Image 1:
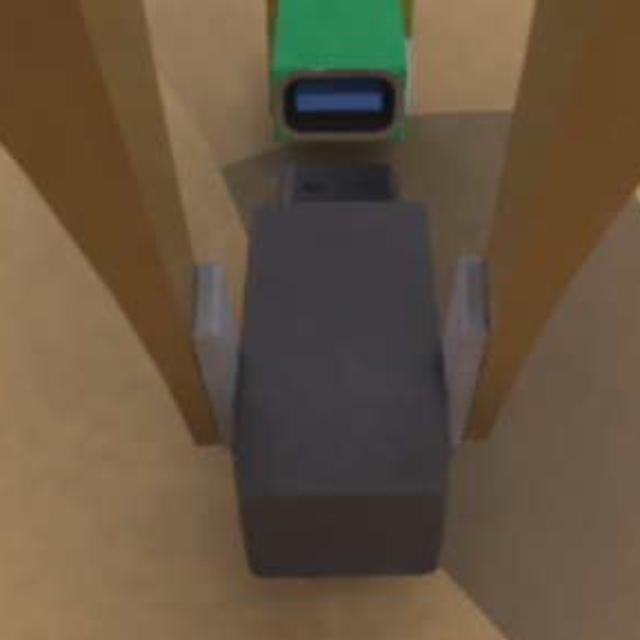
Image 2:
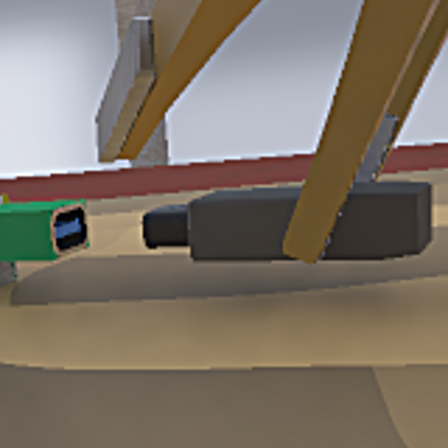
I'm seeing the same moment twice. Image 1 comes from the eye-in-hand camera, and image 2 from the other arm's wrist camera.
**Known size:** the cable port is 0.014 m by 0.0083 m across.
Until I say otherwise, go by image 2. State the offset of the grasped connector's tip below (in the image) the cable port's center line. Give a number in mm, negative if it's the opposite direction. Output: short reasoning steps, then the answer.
Tip at (155, 226), cable port at (70, 229)
Gap along the axis ≈ 20.5 mm
Pushed straight in, it lands at (70, 229)
Its miss has a component of 0.1 px toward the bottom of the picture
Scale that way ≈ 4.55 px/mm
Offset = 0.1 / 4.55 = 0.0 mm
Final answer: 0.0
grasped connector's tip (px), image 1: (339, 190)
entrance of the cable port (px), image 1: (339, 105)
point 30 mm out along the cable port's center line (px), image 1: (339, 238)
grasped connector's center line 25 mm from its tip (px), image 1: (340, 329)
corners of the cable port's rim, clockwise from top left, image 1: (282, 77), (396, 76), (394, 132), (284, 133)
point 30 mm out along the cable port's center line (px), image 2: (199, 225)
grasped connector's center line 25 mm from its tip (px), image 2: (275, 222)
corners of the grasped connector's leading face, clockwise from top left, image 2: (140, 213), (167, 203), (170, 238), (143, 250)
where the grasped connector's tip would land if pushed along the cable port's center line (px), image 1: (339, 105)

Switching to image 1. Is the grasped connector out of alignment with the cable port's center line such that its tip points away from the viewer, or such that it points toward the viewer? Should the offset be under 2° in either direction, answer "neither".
neither

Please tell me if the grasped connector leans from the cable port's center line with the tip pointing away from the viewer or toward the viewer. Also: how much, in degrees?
0°
